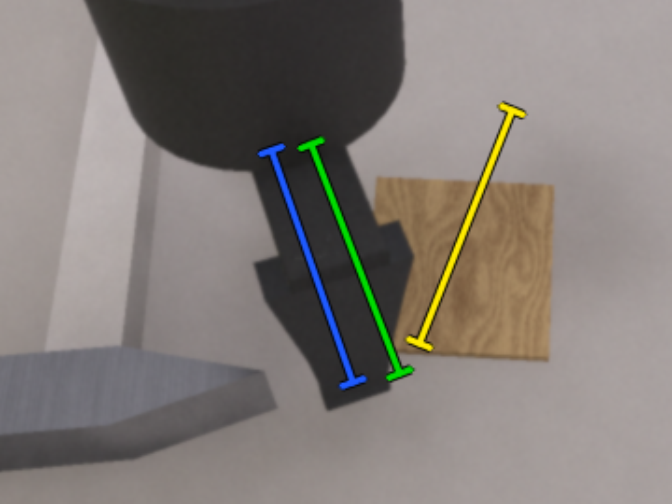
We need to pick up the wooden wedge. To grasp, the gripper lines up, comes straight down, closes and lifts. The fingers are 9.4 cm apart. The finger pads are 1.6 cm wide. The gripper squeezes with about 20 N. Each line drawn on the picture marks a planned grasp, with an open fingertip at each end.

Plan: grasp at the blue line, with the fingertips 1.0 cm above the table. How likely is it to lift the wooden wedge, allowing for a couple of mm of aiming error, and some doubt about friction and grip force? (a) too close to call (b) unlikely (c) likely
b
